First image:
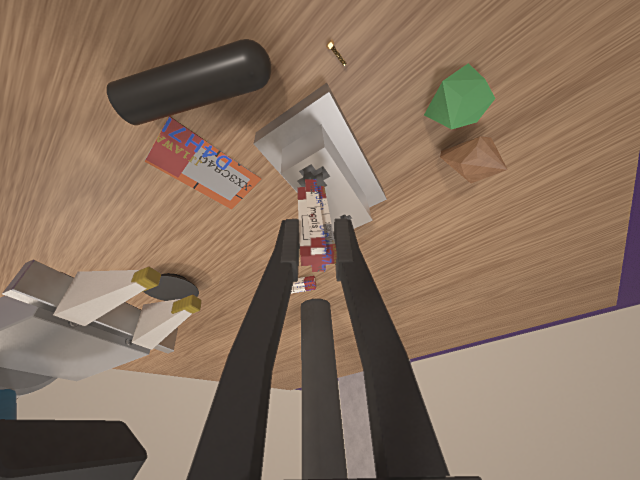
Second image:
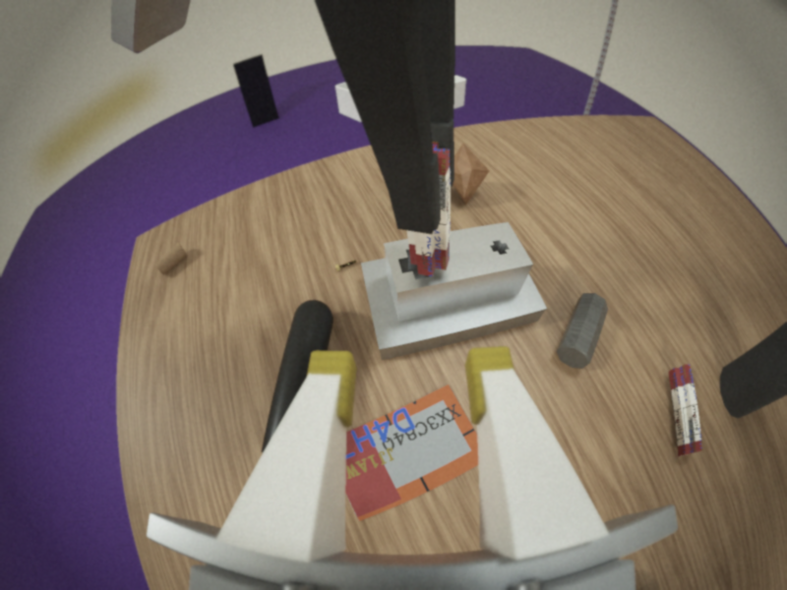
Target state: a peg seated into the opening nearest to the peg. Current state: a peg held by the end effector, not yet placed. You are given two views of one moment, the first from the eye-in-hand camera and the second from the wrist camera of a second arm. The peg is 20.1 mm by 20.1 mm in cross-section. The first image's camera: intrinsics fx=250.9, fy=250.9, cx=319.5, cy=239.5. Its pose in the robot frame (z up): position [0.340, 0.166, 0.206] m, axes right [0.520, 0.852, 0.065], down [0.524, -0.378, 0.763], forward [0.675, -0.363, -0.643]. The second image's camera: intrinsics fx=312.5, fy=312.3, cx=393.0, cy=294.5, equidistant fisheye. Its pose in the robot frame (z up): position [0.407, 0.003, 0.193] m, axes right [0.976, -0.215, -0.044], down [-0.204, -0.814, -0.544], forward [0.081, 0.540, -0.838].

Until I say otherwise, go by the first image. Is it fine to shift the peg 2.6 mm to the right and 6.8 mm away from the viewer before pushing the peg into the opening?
Not yet. That move goes the wrong way. Swing the peg's rear end 5 degrees away from the viewer, pivoting on its tip. Twist it 32 degrees anticlockwise, as seen from its rear end. Shift the peg 2.6 mm to the right and 6.8 mm toward the viewer. Then slide it straight in.
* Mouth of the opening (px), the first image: (313, 178)
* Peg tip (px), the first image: (311, 191)
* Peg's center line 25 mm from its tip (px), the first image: (313, 212)
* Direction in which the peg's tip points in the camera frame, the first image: [-0.09, -0.70, 0.71]
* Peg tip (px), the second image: (430, 261)
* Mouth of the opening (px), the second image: (419, 262)
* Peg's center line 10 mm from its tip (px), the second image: (429, 249)
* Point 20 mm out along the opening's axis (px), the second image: (420, 238)
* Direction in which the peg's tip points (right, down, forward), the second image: [0.12, 0.58, 0.80]
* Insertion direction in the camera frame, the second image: [0.04, 0.54, 0.84]
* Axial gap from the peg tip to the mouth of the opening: 5.9 mm
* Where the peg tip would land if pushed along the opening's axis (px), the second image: (429, 268)
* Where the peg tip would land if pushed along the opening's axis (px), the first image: (310, 186)
